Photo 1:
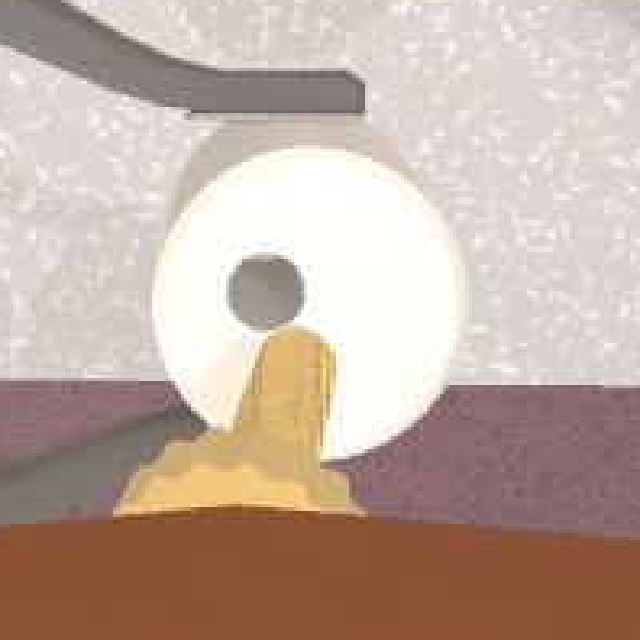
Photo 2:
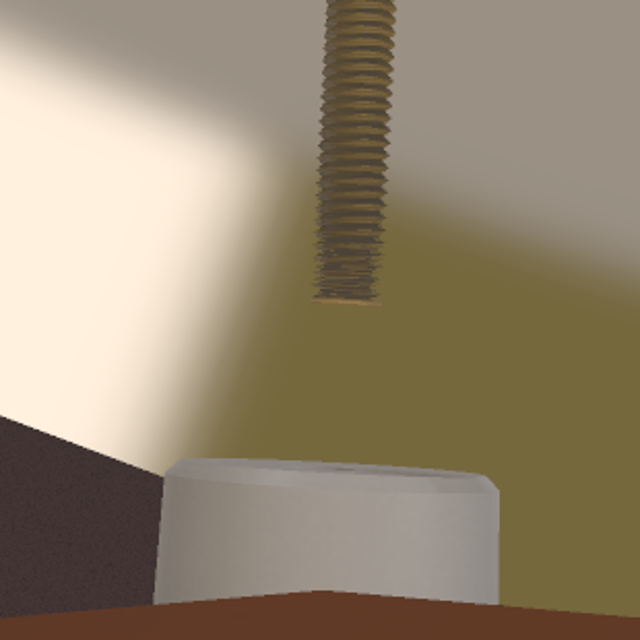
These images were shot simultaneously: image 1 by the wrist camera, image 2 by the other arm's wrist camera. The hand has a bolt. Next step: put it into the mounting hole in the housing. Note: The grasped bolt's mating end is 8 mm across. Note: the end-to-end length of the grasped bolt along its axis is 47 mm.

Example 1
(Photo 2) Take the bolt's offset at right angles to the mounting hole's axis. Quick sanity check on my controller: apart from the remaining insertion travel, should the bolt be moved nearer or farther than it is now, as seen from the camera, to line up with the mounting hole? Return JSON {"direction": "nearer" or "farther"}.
{"direction": "nearer"}
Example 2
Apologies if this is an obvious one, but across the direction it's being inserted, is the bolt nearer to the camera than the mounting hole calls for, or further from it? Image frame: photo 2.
further
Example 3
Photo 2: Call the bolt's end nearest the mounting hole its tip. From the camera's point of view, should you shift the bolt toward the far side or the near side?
The near side
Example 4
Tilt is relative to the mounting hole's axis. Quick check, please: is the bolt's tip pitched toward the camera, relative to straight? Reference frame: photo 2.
No
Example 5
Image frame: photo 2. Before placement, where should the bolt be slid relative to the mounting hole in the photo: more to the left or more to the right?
It should be slid more to the left.
